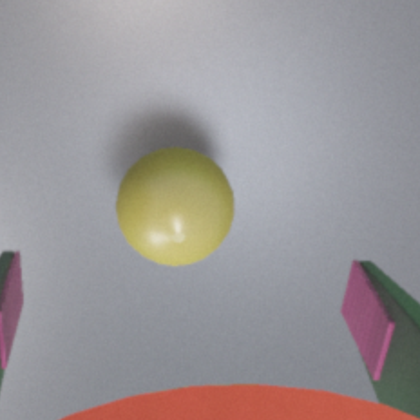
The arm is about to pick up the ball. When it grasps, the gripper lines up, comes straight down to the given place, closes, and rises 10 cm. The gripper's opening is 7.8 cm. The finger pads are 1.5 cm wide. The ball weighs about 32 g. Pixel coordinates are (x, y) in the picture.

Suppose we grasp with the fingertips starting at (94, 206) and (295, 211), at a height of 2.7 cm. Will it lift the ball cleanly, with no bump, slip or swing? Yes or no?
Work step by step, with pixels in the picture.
Way in: clear.
The fingers overlap it by 1.9 cm from their tips.
Width at the pads: 4.5 cm
Once gripped, the pads press on it about 10° from head-on.
Weight: about 32 g
Center of mass: (174, 206), 0.2 cm horizontally from the middle of where it's gripped
The pads can hold that.
Answer: Yes
